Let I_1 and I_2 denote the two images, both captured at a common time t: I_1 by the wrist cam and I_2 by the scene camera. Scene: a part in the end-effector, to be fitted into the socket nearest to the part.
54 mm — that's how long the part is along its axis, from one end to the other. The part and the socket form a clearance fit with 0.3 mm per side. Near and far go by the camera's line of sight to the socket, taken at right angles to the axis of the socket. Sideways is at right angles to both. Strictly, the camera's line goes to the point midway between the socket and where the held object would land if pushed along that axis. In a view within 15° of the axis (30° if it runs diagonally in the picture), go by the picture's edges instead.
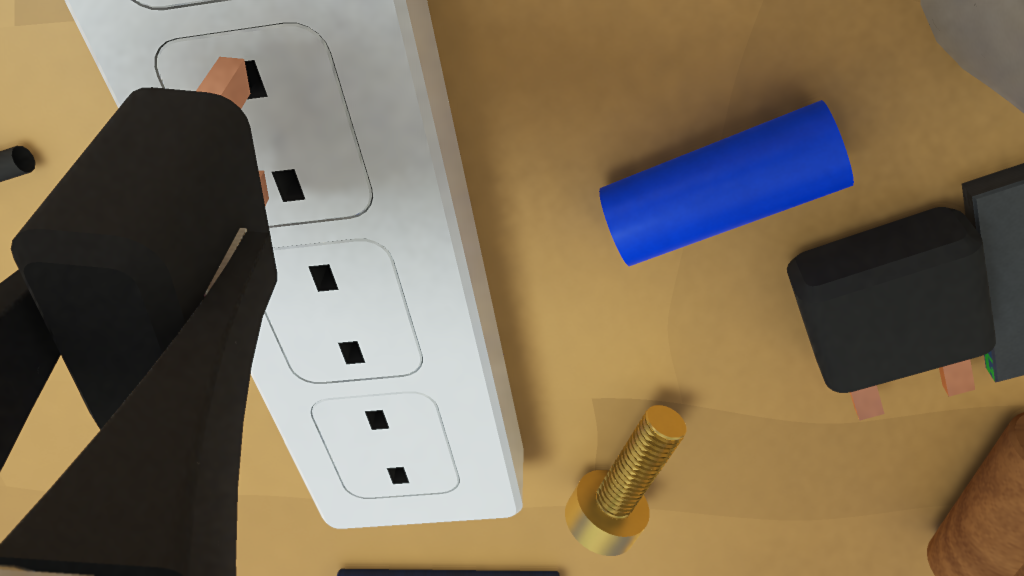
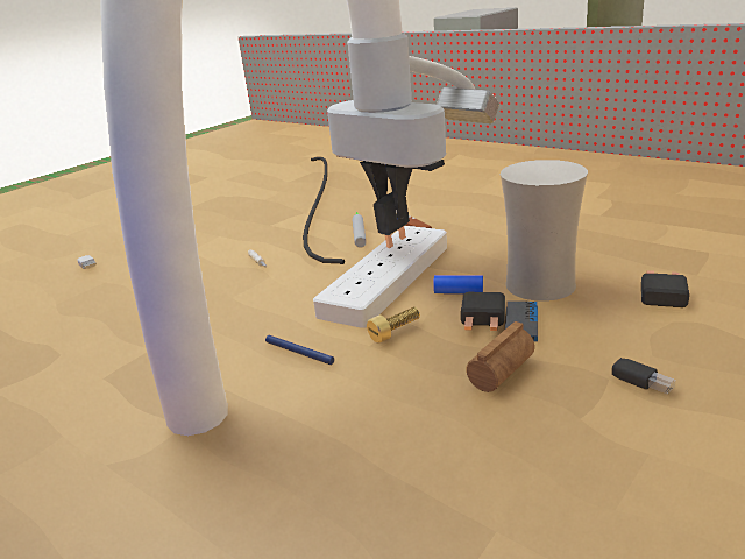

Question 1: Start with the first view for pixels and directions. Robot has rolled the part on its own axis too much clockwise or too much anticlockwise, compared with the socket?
clockwise
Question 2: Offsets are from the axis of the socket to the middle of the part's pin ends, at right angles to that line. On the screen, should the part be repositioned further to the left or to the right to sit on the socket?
It should be repositioned further to the right.
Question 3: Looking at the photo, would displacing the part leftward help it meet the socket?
No
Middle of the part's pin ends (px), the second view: (396, 242)
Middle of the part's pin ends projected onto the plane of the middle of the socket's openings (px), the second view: (397, 249)
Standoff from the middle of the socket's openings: 8.1 mm
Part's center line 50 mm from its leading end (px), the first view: (130, 341)
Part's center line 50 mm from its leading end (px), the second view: (389, 200)
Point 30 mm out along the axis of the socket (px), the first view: (218, 225)
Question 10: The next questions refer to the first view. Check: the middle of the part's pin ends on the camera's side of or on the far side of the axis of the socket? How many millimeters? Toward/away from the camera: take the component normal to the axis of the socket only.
Camera's side, 3.6 mm
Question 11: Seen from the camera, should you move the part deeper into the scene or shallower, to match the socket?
Deeper
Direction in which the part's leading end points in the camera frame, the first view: [0.06, -0.69, 0.72]
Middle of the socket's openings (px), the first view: (269, 135)
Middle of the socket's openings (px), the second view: (395, 251)
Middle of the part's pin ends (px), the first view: (246, 131)
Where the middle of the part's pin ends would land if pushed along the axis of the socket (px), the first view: (259, 110)
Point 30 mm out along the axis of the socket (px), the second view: (393, 225)
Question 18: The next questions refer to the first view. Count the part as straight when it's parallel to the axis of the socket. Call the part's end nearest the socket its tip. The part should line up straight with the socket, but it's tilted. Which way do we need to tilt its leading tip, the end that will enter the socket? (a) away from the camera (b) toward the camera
a
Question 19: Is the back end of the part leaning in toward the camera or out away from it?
away
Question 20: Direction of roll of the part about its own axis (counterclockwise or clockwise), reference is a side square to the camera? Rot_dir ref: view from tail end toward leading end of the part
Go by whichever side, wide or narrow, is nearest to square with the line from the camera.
Counterclockwise
